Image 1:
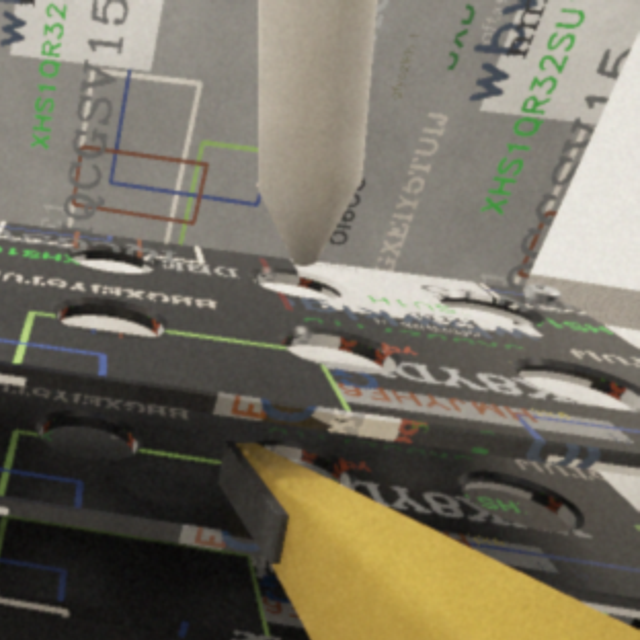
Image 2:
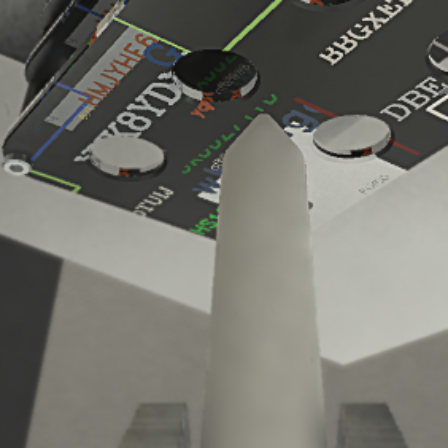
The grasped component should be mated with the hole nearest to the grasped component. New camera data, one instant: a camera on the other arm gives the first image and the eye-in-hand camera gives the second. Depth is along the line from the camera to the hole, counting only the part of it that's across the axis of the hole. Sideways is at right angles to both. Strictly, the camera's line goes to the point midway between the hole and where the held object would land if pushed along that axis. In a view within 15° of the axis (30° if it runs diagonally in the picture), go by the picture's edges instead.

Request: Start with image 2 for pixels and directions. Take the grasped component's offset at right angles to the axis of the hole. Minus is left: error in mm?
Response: 10 mm

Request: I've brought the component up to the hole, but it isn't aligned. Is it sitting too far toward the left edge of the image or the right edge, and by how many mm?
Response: The right edge, 10 mm

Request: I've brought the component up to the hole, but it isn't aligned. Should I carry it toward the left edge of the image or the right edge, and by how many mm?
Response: The left edge, 10 mm

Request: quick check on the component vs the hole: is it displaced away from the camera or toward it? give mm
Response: toward the camera, 2 mm

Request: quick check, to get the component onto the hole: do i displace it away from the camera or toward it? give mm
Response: away from the camera, 2 mm

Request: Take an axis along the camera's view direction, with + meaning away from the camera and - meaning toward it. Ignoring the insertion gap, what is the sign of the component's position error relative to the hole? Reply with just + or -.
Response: -

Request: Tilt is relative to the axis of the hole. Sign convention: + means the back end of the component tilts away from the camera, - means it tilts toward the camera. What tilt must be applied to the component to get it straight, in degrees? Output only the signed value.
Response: +20

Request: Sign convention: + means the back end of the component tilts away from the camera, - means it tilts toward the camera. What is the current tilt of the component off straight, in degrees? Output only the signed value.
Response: -20
